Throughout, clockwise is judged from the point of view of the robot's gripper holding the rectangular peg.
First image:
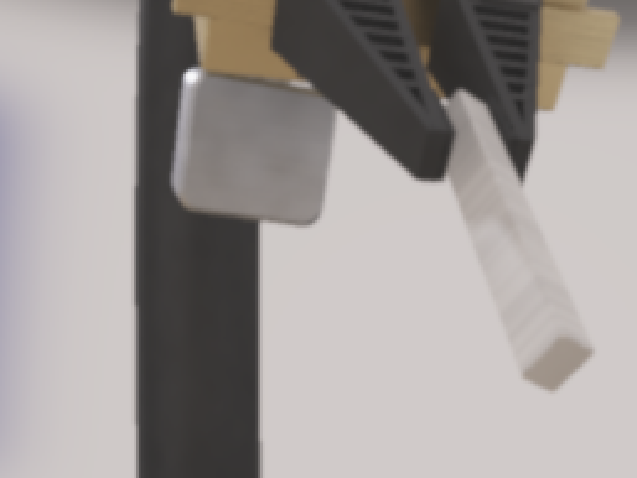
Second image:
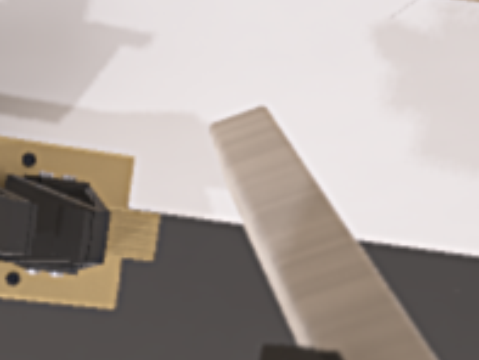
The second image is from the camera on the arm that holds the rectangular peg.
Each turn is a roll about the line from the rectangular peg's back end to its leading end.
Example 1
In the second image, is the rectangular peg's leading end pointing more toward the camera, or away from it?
Away
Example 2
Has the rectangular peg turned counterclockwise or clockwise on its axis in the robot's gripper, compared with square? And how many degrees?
Counterclockwise, 26°
